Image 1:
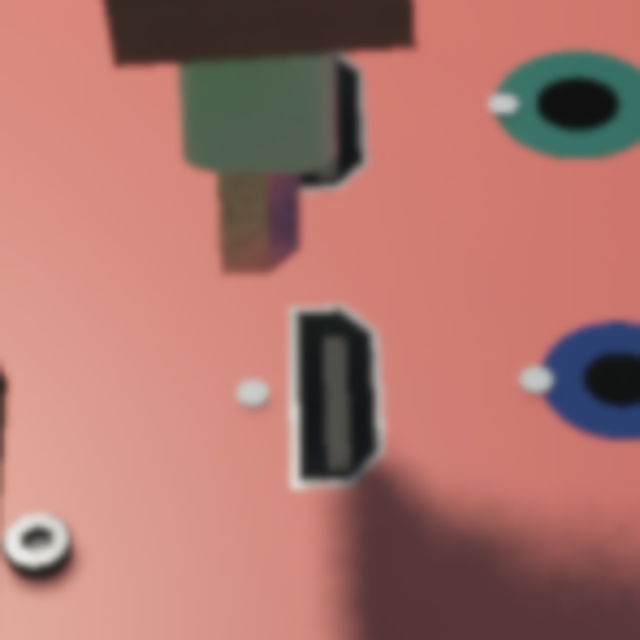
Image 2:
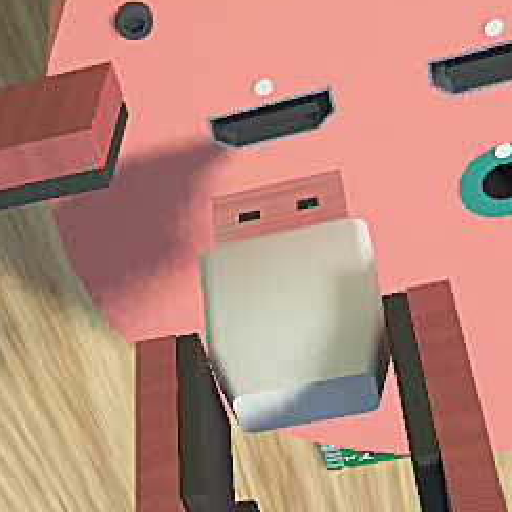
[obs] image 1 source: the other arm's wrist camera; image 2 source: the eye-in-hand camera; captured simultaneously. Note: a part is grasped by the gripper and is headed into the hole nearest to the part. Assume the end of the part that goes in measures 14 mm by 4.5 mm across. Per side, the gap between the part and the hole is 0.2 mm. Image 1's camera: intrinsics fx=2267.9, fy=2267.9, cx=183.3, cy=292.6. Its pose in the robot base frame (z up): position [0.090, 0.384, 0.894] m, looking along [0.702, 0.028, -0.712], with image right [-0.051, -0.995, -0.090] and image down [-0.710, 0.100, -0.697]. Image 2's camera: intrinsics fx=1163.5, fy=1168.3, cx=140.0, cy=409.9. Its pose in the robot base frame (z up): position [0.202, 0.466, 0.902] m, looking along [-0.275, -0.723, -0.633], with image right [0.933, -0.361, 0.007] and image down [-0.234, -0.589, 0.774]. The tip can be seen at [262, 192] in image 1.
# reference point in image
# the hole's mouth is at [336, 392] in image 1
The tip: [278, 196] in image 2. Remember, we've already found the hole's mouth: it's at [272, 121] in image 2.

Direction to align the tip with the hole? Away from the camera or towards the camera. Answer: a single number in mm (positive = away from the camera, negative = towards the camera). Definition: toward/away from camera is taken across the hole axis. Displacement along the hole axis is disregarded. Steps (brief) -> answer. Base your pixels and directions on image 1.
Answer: Image 1: tip at [262, 192], hole at [336, 392]
Image 2: tip at [278, 196], hole at [272, 121]
Let g be the gap along the axis, d the offset away from image 1's camera, and s the offset to the right in image 1
s ≈ -3.5 mm
In image 1 it looks 11.8 mm out along the axis: 0.67 g + 0.75 d + 0.01 s = 11.8
In image 2 it looks -0.4 mm across the axis (right is positive): 0.99 d + 0.14 s = -0.4
Solving: g = 17.6 mm, d = 0.1 mm
Answer: -0.1
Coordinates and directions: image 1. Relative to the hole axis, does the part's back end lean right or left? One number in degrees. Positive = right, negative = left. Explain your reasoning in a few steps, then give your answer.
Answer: Tip at [262, 192]
10 mm back along its center line: [259, 59]
If it were straight, that would be at [250, 59]
The difference has a component of 9.3 px right
At about 18.25 px/mm, that's 9.3 / 18.25 = 0.5 mm
Its back end leans asin(0.5 / 10) = 3° that way, so its tip points left
Answer: 3
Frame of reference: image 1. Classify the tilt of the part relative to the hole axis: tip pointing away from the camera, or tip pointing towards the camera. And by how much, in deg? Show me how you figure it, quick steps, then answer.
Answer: Tip at [262, 192]
10 mm back along its center line: [259, 59]
If it were straight, that would be at [250, 59]
The difference has a component of 0.1 px towards the camera
At about 11.72 px/mm, that's 0.1 / 11.72 = 0.0 mm
Its back end leans asin(0.0 / 10) = 0° that way
Answer: 0 deg
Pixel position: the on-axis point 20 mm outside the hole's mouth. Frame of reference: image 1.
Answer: [321, 159]
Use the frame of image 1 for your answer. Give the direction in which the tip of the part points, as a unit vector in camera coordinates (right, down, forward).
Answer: [0.04, 0.70, 0.71]
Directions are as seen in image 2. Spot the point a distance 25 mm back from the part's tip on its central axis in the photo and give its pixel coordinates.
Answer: [302, 378]
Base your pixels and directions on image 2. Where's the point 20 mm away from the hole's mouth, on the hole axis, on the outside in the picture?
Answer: [286, 234]
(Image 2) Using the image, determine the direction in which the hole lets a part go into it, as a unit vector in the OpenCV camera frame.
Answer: [-0.01, -0.77, 0.63]
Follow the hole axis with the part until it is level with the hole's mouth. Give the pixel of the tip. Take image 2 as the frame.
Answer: [266, 98]
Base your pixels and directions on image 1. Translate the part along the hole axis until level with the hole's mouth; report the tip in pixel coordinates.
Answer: [280, 395]
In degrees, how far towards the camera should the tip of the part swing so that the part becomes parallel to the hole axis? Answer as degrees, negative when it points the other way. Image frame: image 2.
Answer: -3
